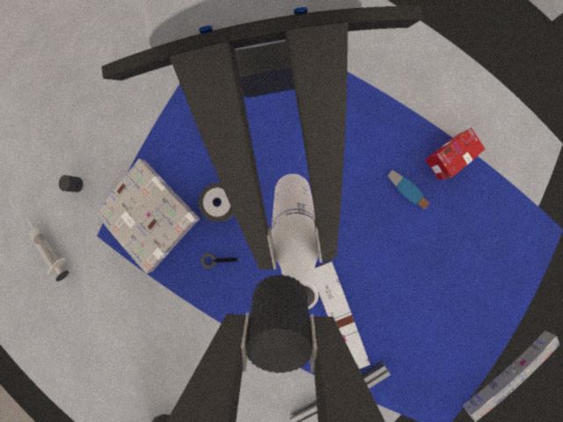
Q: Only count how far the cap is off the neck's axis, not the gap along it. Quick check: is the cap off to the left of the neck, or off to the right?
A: It's off to the left.
